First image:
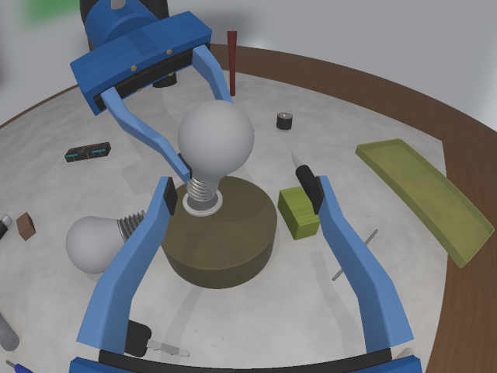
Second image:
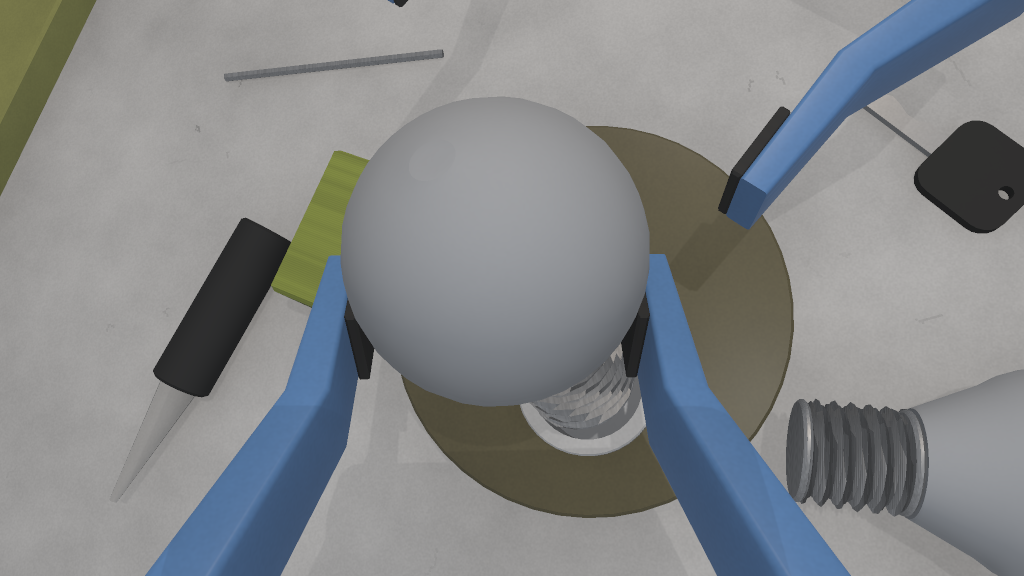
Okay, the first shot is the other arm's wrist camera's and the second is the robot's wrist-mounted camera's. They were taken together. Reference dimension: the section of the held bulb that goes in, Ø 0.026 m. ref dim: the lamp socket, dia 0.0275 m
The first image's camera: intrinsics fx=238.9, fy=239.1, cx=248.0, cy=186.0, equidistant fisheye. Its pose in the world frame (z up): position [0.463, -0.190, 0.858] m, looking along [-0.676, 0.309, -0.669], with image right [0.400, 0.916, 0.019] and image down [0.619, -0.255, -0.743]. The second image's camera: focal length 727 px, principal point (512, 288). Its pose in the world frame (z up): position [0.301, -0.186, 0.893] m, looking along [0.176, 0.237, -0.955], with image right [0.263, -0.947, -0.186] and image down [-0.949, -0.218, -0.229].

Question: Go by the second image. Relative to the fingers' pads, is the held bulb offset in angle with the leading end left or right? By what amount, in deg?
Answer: 20° right
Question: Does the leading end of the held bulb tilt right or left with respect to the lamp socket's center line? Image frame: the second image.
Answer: right
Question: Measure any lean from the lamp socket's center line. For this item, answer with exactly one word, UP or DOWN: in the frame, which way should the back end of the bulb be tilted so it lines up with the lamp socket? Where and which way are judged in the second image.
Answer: DOWN
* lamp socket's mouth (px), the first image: (202, 199)
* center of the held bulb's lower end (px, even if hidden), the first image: (200, 190)
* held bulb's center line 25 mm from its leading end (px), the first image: (206, 170)
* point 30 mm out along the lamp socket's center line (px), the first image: (198, 172)
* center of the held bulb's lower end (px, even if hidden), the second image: (582, 378)
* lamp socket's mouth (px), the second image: (586, 382)
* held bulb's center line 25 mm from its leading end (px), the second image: (551, 333)
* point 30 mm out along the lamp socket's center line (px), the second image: (573, 367)
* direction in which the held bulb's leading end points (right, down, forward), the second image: [0.34, 0.48, 0.81]
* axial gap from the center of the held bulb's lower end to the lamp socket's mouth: 1.04 cm
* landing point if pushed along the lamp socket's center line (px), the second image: (586, 383)
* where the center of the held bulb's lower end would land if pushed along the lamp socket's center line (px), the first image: (202, 199)
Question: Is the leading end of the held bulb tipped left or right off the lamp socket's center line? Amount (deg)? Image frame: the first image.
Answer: 15° left
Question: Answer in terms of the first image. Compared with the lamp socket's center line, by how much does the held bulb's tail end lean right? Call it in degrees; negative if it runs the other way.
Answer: 15
